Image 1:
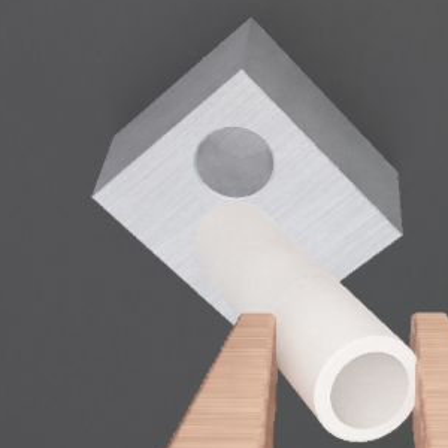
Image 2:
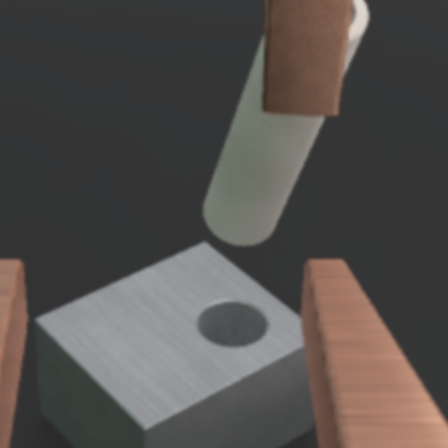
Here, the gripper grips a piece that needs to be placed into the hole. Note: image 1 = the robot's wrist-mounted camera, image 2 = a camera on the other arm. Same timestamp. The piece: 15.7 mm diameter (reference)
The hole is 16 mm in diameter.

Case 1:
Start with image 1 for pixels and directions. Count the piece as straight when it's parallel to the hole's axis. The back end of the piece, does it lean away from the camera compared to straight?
No

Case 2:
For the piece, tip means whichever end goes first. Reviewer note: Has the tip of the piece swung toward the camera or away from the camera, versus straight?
The tip has swung 15° away from the camera.

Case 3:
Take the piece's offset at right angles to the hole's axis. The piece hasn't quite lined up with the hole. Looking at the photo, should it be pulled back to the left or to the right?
It should be pulled back to the left.

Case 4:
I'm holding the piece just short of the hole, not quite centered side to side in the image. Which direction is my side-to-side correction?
Leftward.

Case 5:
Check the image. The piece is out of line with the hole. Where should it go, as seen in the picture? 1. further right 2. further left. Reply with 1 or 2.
2

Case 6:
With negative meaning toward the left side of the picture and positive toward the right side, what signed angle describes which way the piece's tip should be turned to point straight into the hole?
+18°

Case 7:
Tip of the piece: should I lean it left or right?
Right.

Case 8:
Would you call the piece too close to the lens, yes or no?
Yes
